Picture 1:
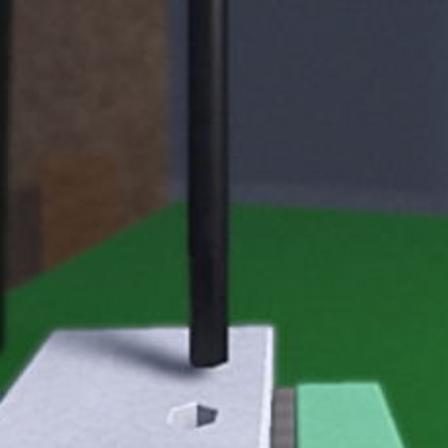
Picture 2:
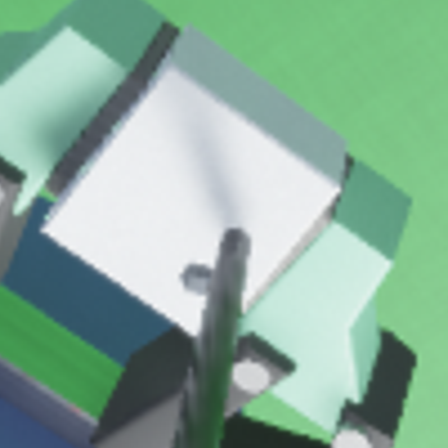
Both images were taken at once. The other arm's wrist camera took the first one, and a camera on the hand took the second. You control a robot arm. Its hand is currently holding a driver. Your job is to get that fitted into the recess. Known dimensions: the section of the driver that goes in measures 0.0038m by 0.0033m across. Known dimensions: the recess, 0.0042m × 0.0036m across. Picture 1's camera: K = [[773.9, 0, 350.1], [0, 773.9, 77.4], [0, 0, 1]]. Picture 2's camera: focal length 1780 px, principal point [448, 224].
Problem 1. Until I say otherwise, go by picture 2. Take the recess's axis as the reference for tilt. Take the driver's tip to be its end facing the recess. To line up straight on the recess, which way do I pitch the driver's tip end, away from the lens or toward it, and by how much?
Toward the lens, 4°
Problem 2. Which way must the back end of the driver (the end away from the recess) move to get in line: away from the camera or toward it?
Away from the camera
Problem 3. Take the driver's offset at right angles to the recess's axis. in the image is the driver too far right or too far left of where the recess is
too far right
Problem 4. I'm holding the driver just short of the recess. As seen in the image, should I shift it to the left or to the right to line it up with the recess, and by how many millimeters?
To the left, 2.9 mm
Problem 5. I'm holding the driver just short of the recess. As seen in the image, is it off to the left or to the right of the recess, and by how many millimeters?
To the right, 2.9 mm
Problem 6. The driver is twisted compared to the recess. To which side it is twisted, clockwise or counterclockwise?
Counterclockwise
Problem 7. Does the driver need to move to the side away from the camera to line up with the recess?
Yes
